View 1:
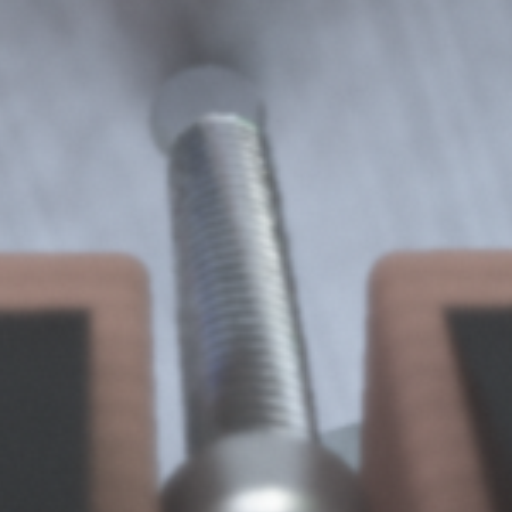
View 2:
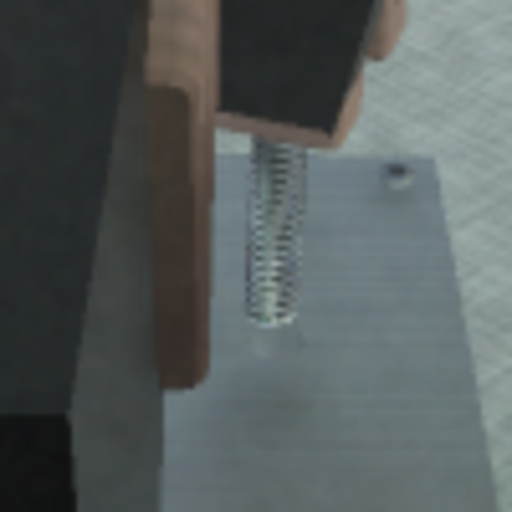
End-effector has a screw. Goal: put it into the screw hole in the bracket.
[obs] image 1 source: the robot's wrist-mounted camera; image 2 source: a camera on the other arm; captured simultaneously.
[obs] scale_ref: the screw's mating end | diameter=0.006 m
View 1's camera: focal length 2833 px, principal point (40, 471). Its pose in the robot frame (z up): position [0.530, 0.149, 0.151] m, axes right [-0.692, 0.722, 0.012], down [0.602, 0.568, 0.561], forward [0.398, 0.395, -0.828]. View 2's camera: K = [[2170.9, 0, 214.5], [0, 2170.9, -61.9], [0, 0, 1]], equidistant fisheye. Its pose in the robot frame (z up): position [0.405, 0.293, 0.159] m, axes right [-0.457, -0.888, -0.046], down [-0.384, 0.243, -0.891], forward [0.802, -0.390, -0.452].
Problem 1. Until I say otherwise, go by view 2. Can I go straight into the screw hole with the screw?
No. Shift the screw 1 mm to the right. Then push it straight in.
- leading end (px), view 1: (220, 162)
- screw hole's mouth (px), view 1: (207, 120)
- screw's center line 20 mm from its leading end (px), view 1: (240, 335)
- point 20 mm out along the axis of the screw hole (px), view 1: (222, 281)
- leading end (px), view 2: (270, 312)
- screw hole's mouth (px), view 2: (275, 341)
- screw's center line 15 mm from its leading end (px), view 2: (276, 197)
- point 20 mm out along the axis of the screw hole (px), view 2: (285, 190)
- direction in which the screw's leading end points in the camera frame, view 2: [-0.02, 0.89, 0.45]
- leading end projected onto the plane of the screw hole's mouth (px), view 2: (268, 343)
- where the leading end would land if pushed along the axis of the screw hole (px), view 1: (217, 130)
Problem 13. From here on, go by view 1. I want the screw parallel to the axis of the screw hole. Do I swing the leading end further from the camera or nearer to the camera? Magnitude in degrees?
further, 1°
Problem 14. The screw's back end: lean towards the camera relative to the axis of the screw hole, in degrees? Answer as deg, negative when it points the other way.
-1
